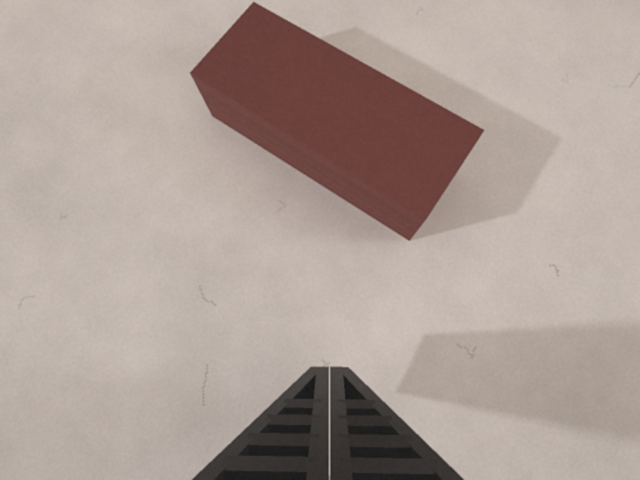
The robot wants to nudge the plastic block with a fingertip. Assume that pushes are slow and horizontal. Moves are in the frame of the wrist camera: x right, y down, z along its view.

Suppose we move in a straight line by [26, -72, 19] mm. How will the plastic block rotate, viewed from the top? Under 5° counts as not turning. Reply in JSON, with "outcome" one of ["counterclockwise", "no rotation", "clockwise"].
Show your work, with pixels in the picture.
The push goes from [329, 395] to [410, 147].
In the picture, it goes mostly up.
The center of mass is at [332, 122]. Projected to the push's height, it's at [332, 108].
The push's line passes right of the center of mass.
Pushing up, right of the center of mass, turns it counterclockwise.
Answer: {"outcome": "counterclockwise"}

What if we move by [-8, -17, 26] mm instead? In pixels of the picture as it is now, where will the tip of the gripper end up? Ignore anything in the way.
[304, 313]

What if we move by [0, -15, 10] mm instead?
[328, 331]

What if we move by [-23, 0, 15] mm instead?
[255, 375]
